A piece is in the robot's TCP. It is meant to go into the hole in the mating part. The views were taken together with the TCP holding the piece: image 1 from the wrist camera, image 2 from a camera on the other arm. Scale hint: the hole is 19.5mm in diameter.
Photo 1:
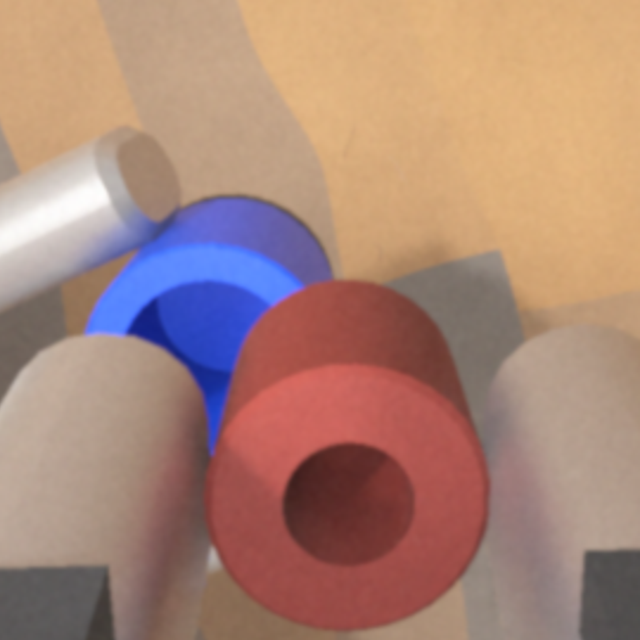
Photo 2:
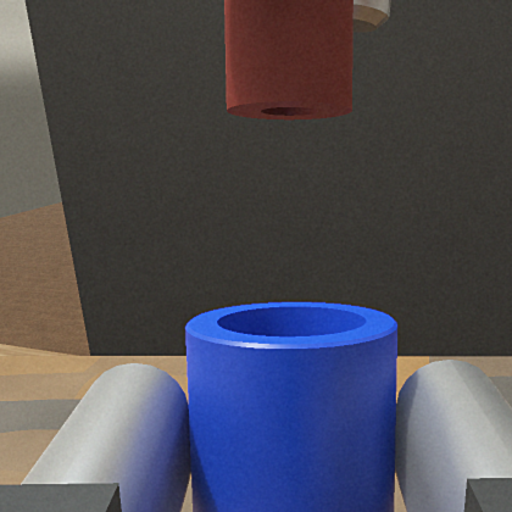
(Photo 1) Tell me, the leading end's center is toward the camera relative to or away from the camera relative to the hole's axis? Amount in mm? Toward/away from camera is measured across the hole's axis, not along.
toward, 10.0 mm
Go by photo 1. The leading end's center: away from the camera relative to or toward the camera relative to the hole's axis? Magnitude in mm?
toward, 10.0 mm
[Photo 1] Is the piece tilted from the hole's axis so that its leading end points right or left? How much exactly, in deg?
0 deg
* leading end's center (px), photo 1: (345, 387)
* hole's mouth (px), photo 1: (208, 366)
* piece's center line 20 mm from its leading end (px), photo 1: (348, 486)
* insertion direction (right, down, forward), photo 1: [-0.06, -0.20, 0.98]
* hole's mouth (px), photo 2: (291, 319)
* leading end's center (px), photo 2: (289, 111)
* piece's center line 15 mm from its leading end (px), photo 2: (288, 5)
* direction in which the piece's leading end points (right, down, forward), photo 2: [0.00, 0.99, 0.15]
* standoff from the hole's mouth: 28.7 mm
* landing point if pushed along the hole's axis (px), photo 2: (291, 298)
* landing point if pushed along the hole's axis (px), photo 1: (344, 300)
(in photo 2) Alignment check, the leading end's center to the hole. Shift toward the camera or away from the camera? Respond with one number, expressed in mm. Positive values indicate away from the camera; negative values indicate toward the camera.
-16.5
